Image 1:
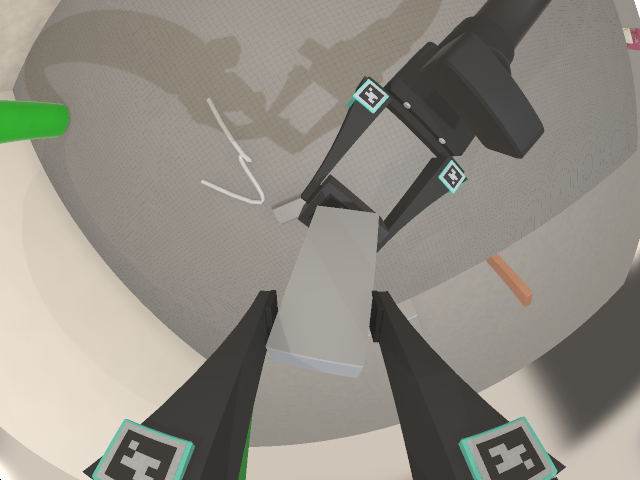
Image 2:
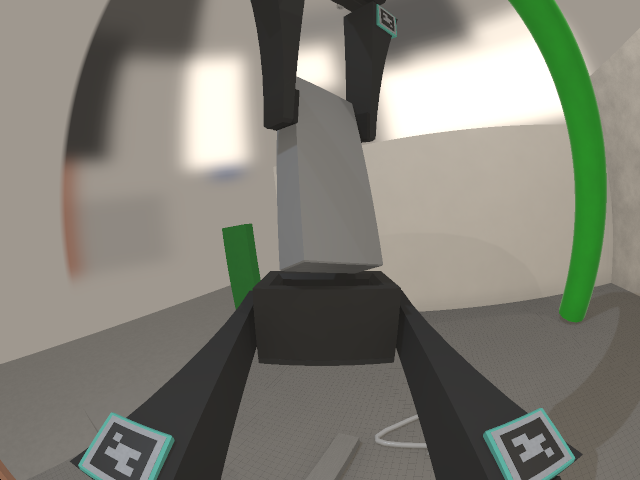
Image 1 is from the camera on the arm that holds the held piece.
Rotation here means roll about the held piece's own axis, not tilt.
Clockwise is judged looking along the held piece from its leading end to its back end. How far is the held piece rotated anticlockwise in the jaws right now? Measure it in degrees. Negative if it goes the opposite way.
-0.9
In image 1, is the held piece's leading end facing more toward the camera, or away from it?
Away
